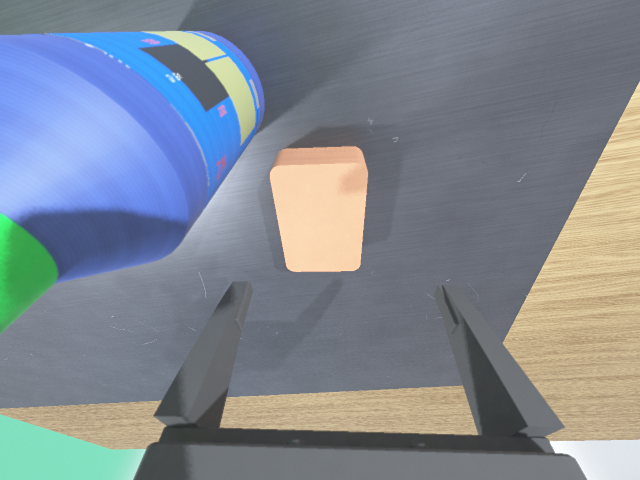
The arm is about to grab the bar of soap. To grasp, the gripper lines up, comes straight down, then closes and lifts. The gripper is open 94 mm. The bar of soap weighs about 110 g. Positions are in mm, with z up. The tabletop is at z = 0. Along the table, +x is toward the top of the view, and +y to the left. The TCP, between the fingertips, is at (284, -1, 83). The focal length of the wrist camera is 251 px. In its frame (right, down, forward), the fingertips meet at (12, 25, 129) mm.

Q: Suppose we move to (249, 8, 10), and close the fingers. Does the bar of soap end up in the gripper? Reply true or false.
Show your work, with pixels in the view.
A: Open fingertips: (267, 244) and (381, 246)
Their height above the table: 10 mm
Way in: clear.
The fingers overlap it by 16 mm from their tips.
Width at the pads: 58 mm
Once gripped, the pads press on it head-on.
Weight: about 110 g
Center of mass: (321, 215), 32 mm horizontally from the middle of where it's gripped
The pads can hold that.
Answer: true
